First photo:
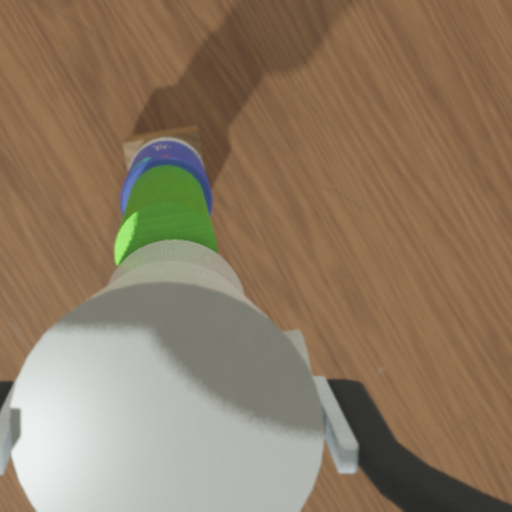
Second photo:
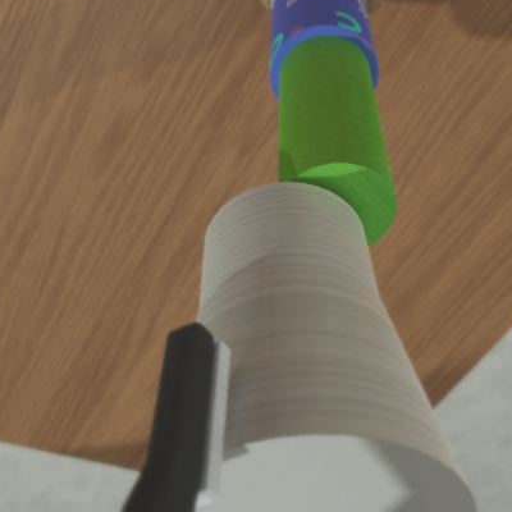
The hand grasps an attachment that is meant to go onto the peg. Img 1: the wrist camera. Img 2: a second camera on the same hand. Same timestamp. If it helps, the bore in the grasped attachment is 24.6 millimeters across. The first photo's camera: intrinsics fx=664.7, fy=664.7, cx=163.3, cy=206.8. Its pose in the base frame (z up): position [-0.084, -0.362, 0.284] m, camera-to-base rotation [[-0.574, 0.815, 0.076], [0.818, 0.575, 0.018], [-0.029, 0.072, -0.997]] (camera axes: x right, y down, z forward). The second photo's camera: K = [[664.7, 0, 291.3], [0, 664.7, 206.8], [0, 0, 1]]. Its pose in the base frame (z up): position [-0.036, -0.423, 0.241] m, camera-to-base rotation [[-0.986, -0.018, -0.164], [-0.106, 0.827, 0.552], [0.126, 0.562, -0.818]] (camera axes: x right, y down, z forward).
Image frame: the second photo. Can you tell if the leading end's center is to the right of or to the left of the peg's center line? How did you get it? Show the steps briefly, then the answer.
Leading end at (285, 247), peg at (337, 211)
Gap along the axis ≈ 2.1 mm
Pushed straight on, it lands at (285, 240)
Its miss has a component of 53.0 px to the left
Scale that way ≈ 5.14 px/mm
Offset = 53.0 / 5.14 = 10.3 mm
=> Left

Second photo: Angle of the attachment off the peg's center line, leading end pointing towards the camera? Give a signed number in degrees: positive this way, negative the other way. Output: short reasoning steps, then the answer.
If it were straight, the attachment would be seen about 43° from end-on
It's seen about 40° from end-on
Its back end leans 43 - 40 = 3° nearer to the camera, so its leading end points further from the camera
=> -3

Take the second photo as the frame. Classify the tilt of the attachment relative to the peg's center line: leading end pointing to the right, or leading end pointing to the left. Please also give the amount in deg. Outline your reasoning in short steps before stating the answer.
Leading end at (285, 247)
50 mm back along its center line: (302, 484)
If it were straight, that would be at (285, 496)
The difference has a component of 17.9 px to the right
At about 7.32 px/mm, that's 17.9 / 7.32 = 2.4 mm
Its back end leans asin(2.4 / 50) = 3° that way, so its leading end points to the left
=> Left, 3°

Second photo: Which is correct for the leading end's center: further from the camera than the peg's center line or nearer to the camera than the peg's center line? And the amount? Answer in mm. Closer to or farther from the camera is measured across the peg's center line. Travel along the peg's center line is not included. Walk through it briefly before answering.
The second photo: leading end at (285, 247), peg at (337, 211)
The first photo: leading end at (174, 308), peg at (166, 252)
Let g be the gap along the axis, d the offset away from the second photo's camera, and s the offset to the right in the second photo
s ≈ -10.3 mm
In the second photo it looks 6.2 mm out along the axis: 0.65 g + 0.76 d + 0.05 s = 6.2
In the first photo it looks 1.9 mm across the axis (right is positive): 0.91 d + 0.42 s = 1.9
Solving: g = 2.3 mm, d = 6.8 mm
=> Further, 6.8 mm
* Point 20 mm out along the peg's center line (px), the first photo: (166, 282)
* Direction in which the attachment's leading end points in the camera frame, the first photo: [0.04, -0.15, 0.99]
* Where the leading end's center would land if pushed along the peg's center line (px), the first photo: (174, 305)

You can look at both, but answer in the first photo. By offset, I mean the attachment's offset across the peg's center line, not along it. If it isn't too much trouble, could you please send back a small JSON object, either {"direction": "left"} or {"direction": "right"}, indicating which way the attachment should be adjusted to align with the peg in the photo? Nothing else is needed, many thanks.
{"direction": "left"}

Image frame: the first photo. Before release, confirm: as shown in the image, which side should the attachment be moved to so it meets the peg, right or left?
Left
